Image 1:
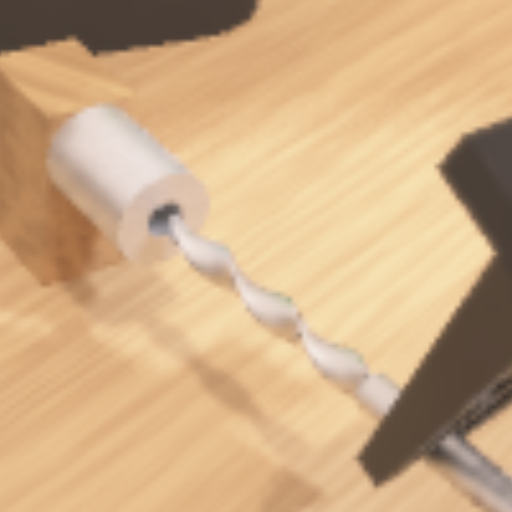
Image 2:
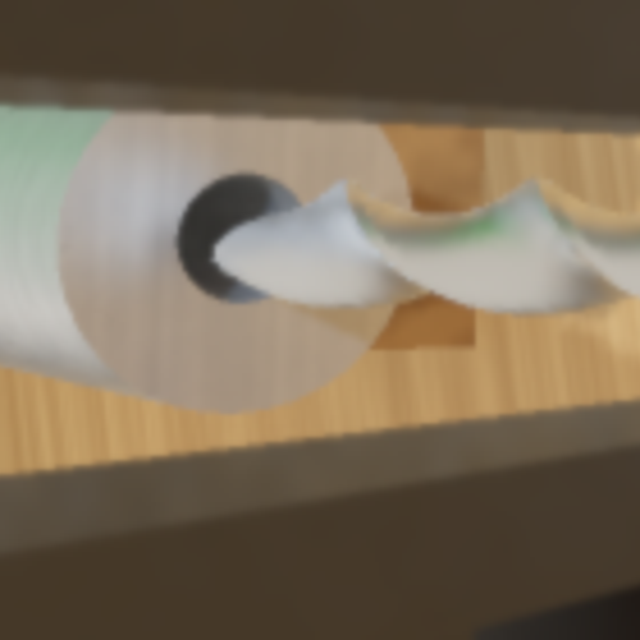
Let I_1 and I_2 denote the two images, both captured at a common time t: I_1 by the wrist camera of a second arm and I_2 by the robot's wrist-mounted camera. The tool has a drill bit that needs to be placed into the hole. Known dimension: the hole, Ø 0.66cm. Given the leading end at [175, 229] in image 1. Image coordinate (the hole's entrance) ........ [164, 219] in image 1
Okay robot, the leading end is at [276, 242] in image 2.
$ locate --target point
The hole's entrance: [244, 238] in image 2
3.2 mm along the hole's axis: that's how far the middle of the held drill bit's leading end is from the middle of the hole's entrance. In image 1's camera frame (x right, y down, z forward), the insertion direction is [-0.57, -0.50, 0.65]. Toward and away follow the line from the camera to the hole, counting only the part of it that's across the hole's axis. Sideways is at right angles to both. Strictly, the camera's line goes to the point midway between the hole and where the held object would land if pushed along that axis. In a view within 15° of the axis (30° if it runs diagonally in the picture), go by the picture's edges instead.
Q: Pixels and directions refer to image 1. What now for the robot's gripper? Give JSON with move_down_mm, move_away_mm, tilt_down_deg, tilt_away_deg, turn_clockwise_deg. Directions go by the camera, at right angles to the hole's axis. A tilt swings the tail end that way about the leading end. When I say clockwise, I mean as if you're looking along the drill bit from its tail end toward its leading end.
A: {"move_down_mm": 0.1, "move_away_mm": 0.0, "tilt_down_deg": 3, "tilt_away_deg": -3, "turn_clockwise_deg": 0}
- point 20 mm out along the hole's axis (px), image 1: [232, 284]
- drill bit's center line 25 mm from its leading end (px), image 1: [272, 309]
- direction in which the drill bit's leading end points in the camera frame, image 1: [-0.63, -0.48, 0.61]
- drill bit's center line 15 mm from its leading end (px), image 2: [445, 244]
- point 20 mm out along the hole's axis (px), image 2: [468, 273]
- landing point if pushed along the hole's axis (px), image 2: [242, 237]
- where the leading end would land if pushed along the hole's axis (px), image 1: [165, 219]

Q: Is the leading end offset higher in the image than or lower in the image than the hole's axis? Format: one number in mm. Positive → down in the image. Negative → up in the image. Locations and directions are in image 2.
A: 0.0
